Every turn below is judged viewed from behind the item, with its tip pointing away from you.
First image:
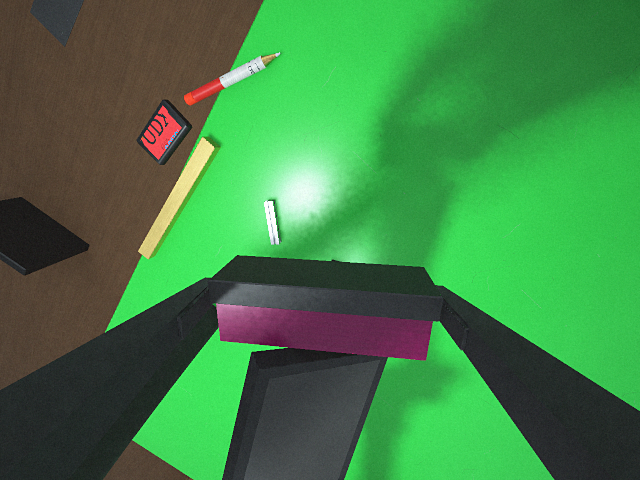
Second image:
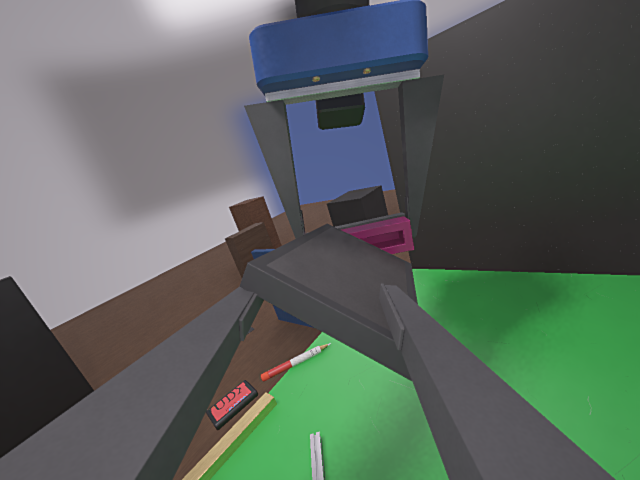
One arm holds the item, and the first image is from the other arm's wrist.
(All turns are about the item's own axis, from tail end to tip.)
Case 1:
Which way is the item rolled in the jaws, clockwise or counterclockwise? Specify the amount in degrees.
clockwise, 21 deg
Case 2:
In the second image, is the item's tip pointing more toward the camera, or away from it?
away
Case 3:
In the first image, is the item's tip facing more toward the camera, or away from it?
toward
